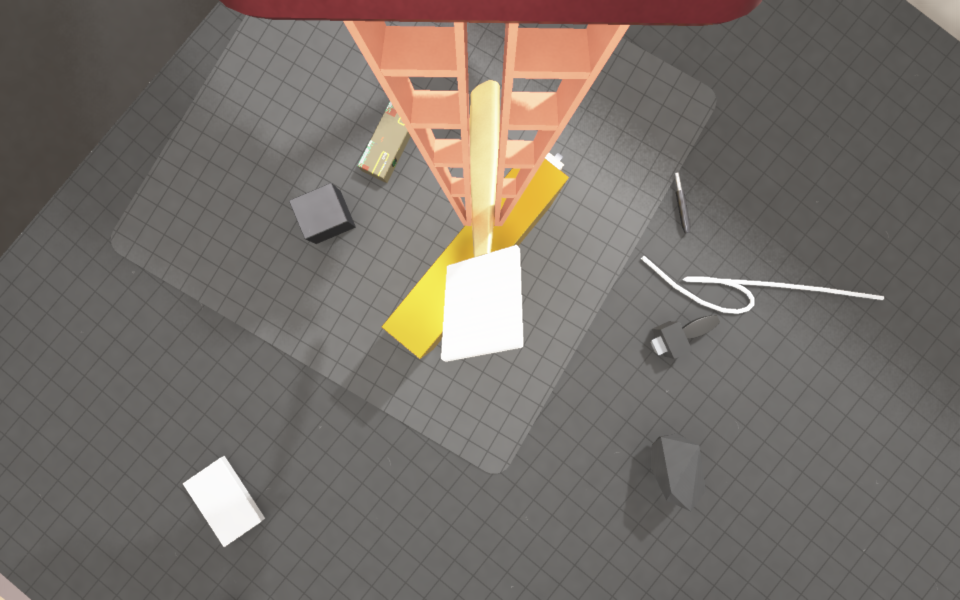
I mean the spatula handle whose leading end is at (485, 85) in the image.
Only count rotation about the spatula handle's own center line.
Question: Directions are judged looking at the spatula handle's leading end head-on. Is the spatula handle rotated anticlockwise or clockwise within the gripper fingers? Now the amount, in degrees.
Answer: Clockwise, 29 degrees
